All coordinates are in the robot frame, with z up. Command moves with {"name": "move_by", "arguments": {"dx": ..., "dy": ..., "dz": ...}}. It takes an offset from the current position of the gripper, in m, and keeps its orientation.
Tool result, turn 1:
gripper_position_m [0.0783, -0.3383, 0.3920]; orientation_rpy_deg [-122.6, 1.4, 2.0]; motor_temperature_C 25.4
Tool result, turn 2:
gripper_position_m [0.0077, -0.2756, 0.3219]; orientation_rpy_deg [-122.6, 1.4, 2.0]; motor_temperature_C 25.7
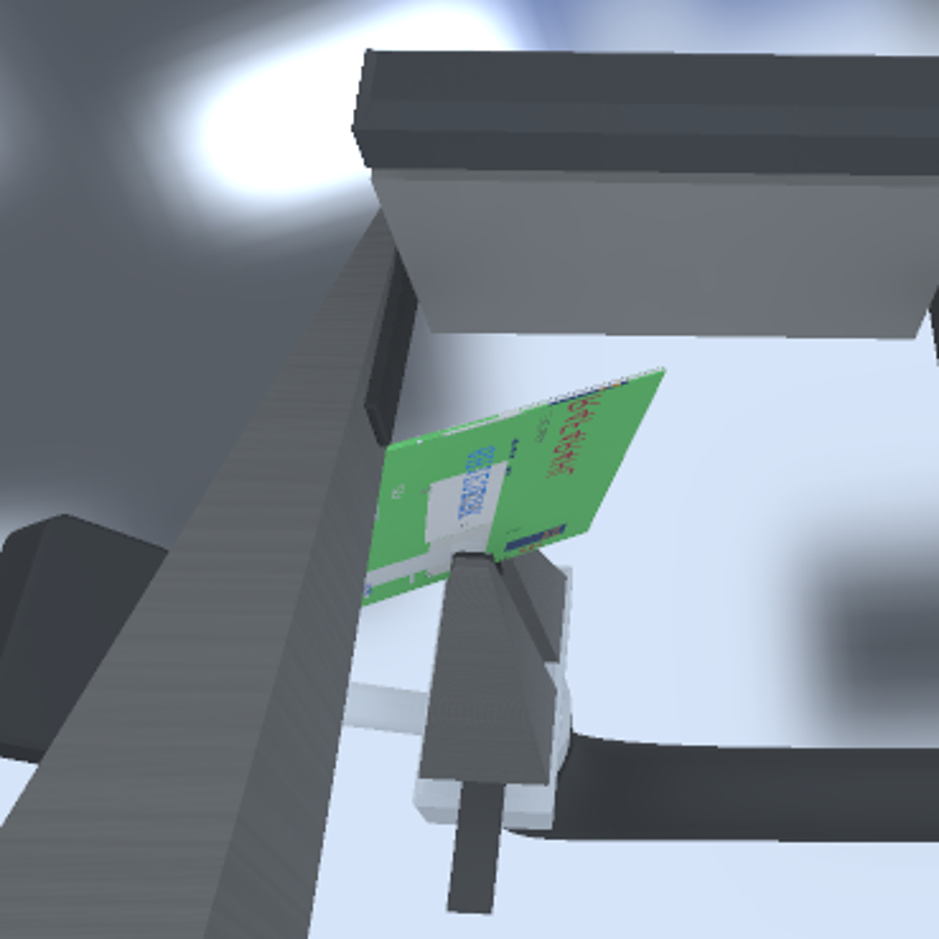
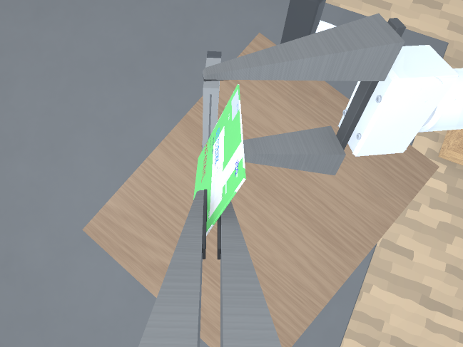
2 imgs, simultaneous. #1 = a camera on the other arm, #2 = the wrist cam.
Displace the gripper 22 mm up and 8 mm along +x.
{"name": "move_by", "arguments": {"dx": 0.0080, "dy": 0.0000, "dz": 0.0220}}
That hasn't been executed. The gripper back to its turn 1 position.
{"name": "move_by", "arguments": {"dx": 0.0706, "dy": -0.0627, "dz": 0.0701}}
